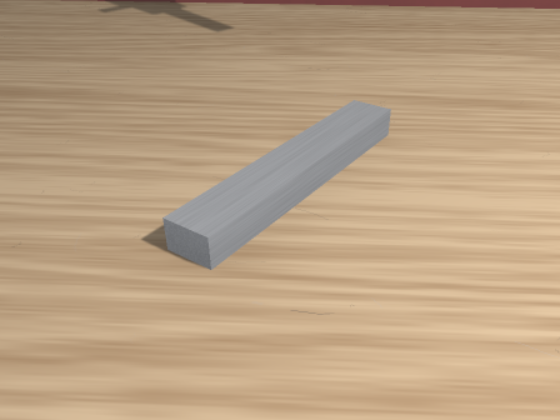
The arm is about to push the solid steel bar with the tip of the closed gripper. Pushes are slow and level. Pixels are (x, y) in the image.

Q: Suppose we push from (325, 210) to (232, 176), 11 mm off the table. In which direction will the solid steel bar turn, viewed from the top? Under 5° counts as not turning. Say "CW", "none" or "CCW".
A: CW
